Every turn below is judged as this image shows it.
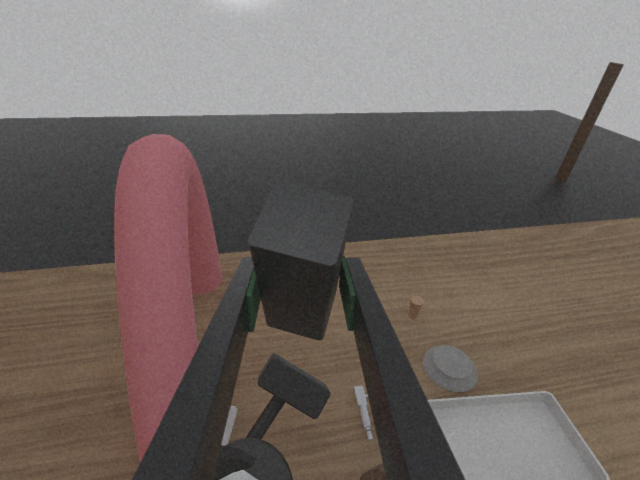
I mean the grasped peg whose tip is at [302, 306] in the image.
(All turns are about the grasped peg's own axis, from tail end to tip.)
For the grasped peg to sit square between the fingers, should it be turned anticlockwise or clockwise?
Anticlockwise
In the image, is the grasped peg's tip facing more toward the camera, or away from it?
Away
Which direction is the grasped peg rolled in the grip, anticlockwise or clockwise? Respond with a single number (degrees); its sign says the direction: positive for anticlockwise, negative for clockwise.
-17
